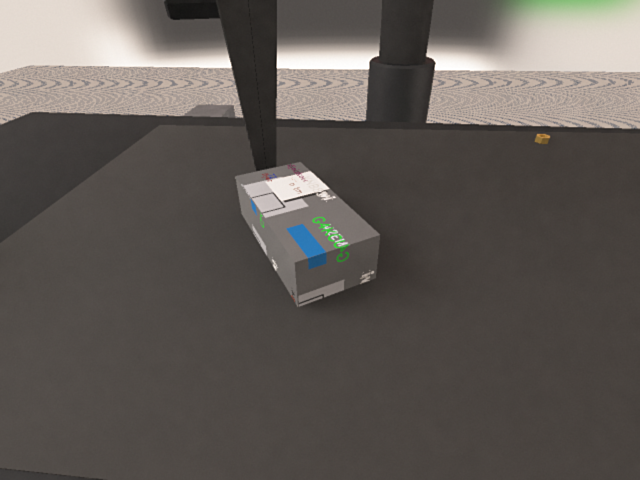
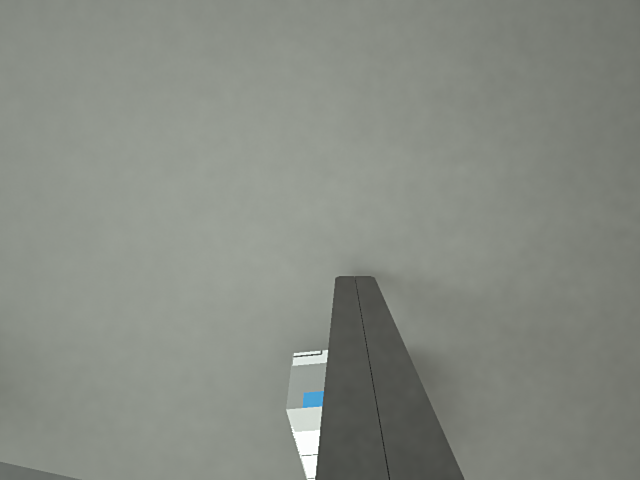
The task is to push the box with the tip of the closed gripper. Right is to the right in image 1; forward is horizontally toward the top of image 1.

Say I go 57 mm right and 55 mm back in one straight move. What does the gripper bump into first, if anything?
The box
